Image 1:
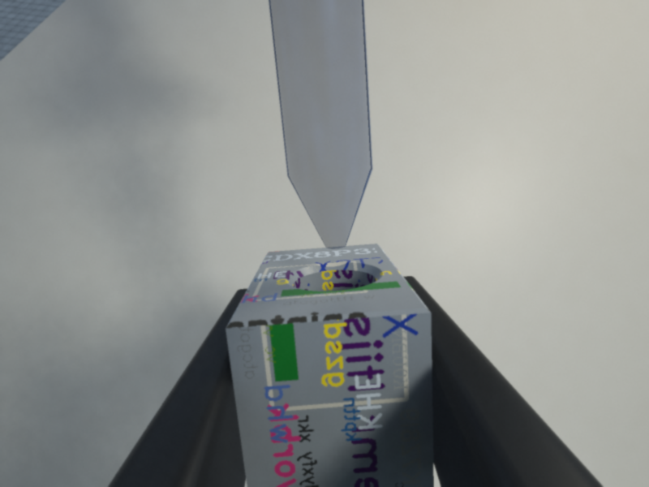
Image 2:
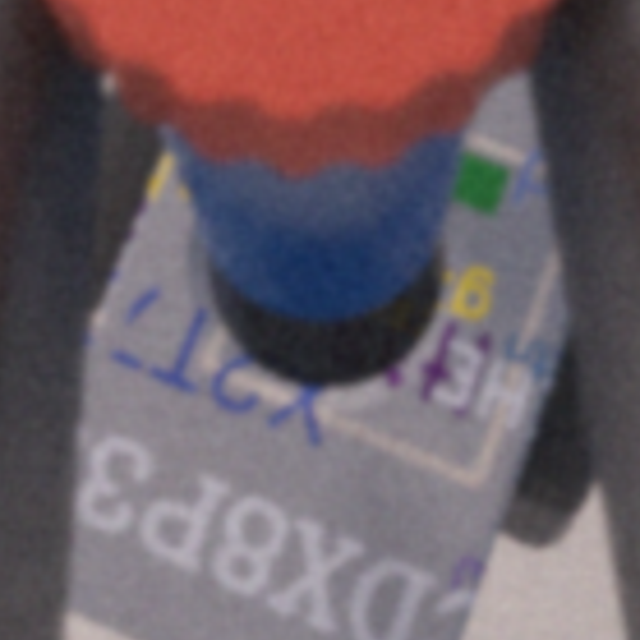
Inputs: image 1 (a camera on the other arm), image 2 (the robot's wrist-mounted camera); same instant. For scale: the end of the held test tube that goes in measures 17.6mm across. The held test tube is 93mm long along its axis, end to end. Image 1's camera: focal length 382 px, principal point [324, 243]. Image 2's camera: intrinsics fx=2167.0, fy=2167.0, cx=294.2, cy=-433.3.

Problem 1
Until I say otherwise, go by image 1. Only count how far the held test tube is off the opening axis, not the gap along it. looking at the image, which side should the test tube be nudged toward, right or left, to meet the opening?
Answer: left
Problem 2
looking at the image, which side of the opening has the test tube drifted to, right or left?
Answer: right
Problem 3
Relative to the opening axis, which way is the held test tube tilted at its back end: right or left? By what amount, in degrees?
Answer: Left, 1°
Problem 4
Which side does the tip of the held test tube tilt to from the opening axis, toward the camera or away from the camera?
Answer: Away
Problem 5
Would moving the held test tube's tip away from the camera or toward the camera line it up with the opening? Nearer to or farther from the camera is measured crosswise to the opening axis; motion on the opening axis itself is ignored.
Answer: Away
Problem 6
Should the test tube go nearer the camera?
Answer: No
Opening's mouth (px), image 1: [333, 275]
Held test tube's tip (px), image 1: [335, 246]
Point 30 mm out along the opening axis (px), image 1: [324, 137]
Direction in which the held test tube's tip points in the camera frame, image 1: [0.08, 0.97, 0.25]
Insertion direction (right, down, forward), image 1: [0.07, 0.98, 0.21]
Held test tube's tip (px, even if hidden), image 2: [322, 222]
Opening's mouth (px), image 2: [326, 260]
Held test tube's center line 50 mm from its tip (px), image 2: [315, 74]
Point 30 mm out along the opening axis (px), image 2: [310, 211]
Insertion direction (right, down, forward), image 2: [0.05, 0.40, 0.92]
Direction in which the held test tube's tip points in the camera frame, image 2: [0.02, 0.43, 0.90]
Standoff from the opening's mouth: 7.0 mm
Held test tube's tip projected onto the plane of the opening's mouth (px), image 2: [325, 233]
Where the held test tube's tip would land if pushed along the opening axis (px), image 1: [337, 277]
